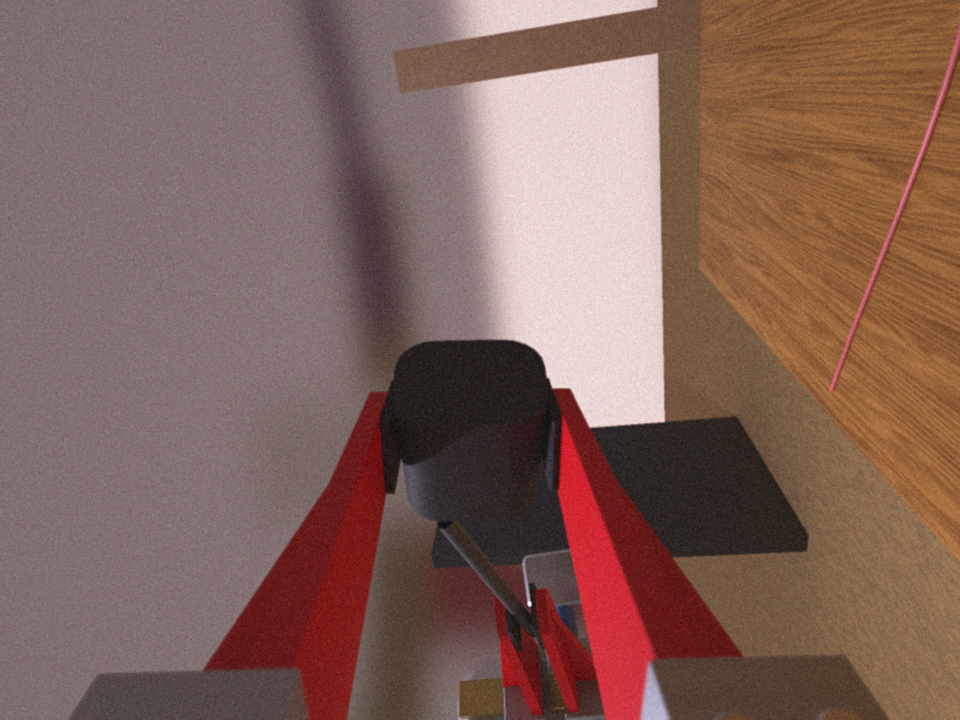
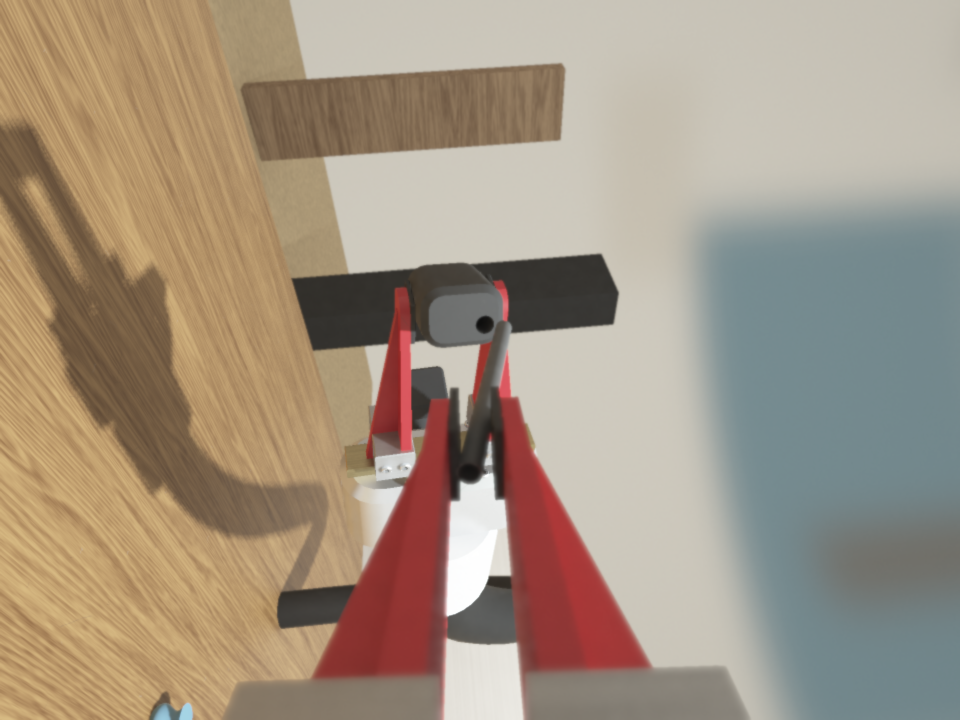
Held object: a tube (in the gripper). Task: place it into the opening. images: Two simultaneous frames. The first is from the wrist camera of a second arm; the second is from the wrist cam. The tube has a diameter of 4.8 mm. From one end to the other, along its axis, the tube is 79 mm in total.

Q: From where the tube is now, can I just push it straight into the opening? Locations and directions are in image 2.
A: Not yet. Swing the tube's tail end 21° right, pivoting on its tip. Move the tube 7 mm down in the image. Then guide it straight in.
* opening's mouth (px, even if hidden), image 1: x=440, y=495
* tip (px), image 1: x=445, y=521
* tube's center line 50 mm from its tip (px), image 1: x=507, y=597
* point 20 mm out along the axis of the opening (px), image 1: x=444, y=539
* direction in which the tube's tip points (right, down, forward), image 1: [-0.35, -0.66, -0.66]
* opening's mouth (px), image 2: x=484, y=324
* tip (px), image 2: x=503, y=327
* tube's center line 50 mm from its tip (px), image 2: x=486, y=401
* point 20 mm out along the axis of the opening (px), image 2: x=501, y=345
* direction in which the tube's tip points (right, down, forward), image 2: [0.11, -0.38, 0.92]
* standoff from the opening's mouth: 23 mm
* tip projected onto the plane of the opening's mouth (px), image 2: x=484, y=306
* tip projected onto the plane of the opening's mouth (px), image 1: x=441, y=470
